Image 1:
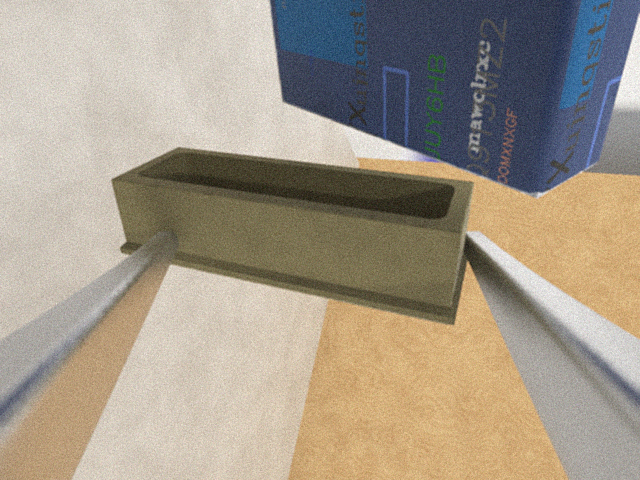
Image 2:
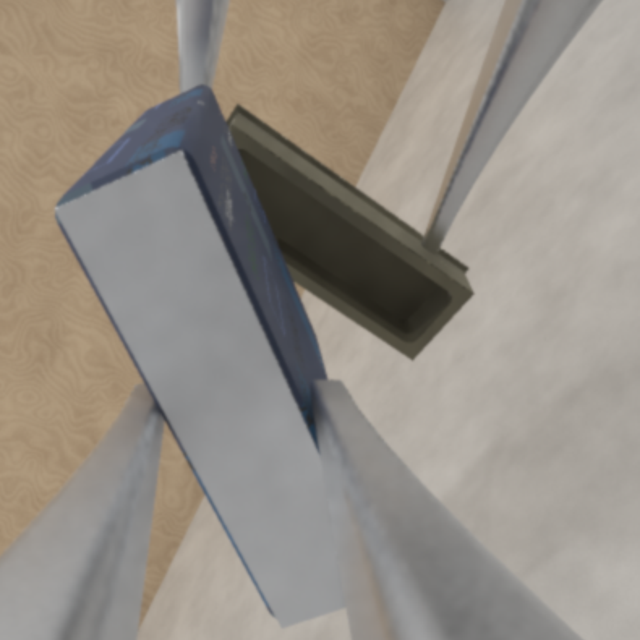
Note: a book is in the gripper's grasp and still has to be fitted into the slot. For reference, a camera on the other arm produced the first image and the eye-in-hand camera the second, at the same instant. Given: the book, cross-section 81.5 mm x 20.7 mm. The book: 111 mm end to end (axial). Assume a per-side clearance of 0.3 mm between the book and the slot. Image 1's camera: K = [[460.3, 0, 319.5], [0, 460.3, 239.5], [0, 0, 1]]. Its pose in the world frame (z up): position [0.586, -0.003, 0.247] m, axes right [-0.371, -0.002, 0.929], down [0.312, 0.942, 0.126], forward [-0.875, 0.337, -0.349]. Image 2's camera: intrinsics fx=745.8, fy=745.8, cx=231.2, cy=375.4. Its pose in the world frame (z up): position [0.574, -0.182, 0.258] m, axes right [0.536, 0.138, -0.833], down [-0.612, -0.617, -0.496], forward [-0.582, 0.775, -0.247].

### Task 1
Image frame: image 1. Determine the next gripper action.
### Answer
Swing the book's rear end 4 degrees right and 5 degrees away from the camera, pivoting on its leading end. Turn it 33 degrees counterclockwise, as seen from its rear end. Move the book 29.0 mm left and 1.4 mm away from the camera. Then push it straight in.
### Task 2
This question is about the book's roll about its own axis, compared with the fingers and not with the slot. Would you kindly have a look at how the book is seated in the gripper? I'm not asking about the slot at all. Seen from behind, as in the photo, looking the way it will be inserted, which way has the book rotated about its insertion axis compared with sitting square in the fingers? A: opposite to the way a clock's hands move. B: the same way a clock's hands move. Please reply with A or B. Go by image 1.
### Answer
A
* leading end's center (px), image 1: (406, 126)
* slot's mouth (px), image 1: (288, 179)
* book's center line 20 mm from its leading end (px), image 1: (408, 36)
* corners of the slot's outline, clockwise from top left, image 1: (132, 175), (180, 151), (456, 184), (444, 221)
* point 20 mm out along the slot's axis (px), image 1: (284, 100)
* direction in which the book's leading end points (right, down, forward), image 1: [0.09, 0.82, 0.56]
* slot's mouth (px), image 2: (329, 251)
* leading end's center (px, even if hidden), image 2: (234, 235)
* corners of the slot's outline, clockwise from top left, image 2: (236, 143), (456, 297), (411, 346), (197, 203)
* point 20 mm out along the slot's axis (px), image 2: (330, 275)
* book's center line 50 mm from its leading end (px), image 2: (235, 293)
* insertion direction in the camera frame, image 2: [0.09, -0.49, 0.87]
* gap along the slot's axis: 14.2 mm
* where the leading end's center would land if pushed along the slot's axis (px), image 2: (238, 220)
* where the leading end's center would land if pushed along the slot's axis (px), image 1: (402, 182)
